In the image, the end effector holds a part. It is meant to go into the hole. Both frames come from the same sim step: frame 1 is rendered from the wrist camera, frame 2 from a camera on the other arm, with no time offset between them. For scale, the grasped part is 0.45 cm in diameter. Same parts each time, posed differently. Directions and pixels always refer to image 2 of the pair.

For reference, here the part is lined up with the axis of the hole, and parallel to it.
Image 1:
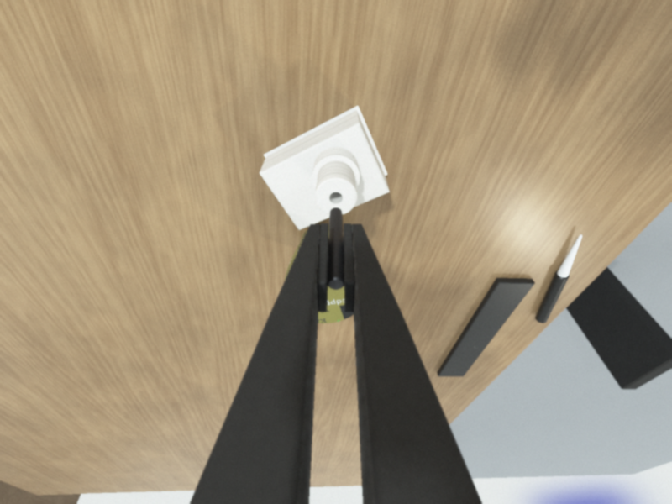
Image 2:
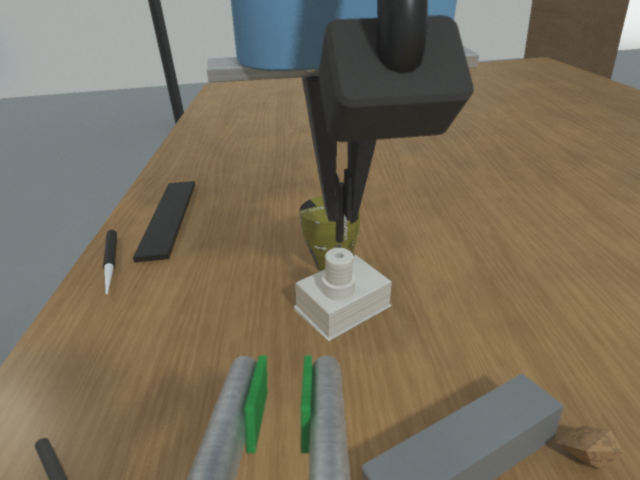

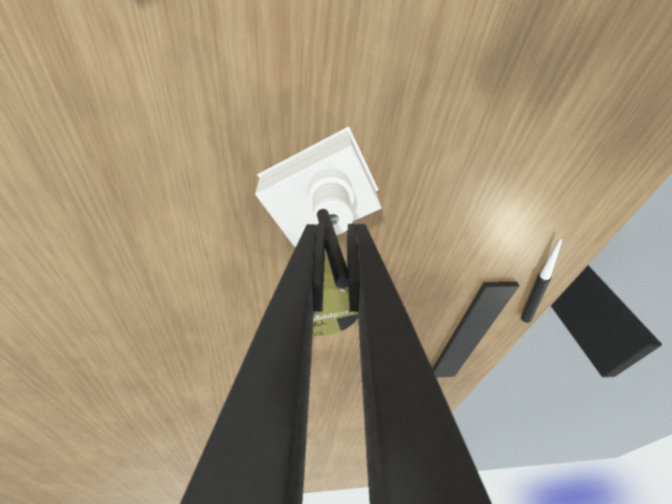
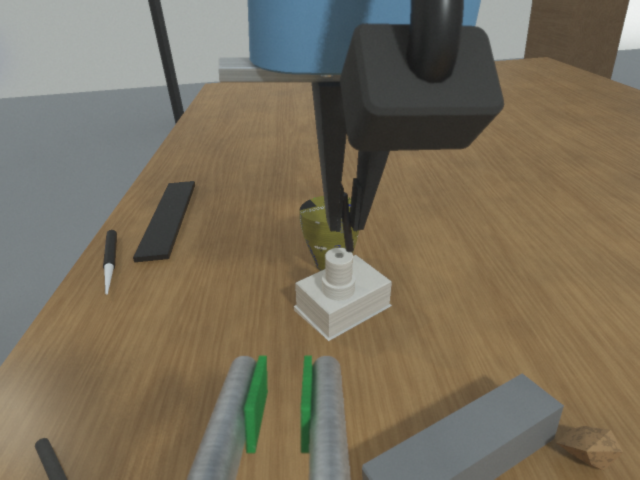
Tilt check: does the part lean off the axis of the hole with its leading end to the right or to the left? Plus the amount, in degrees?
7° right

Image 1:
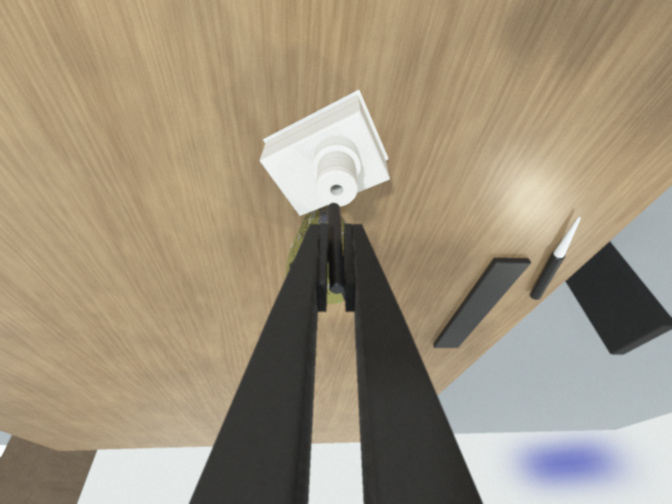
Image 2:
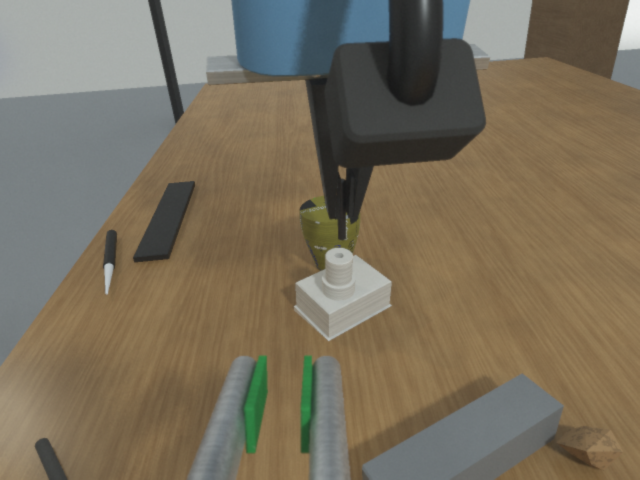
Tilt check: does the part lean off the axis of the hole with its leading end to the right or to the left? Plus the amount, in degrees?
2° right
